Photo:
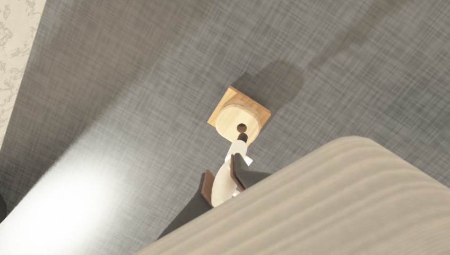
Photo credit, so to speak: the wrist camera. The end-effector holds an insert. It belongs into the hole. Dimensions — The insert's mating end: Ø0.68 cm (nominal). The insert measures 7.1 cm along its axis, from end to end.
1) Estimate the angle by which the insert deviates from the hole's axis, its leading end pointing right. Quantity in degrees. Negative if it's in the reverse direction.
8.1

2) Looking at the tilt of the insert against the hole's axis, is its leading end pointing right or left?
right

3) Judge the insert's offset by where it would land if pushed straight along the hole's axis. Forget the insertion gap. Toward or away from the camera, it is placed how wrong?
Too far away from the camera

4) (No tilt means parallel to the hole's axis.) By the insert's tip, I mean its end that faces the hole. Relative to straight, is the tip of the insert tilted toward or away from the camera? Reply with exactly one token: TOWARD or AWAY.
TOWARD

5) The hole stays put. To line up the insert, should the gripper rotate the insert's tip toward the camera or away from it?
Rotate the tip 5.5° away from the camera.

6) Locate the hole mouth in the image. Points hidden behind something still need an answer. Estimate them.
[241, 128]

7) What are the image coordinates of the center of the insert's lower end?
[243, 136]

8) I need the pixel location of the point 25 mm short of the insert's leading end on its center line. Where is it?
[236, 154]

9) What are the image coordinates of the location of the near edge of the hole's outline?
[242, 123]

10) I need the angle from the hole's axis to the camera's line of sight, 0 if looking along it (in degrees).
18.6

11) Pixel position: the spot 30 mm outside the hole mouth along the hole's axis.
[240, 143]

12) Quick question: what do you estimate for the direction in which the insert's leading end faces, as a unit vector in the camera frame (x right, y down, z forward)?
[0.22, -0.39, 0.89]

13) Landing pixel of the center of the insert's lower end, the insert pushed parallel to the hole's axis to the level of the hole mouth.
[243, 130]

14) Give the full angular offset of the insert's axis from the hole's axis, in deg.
9.8
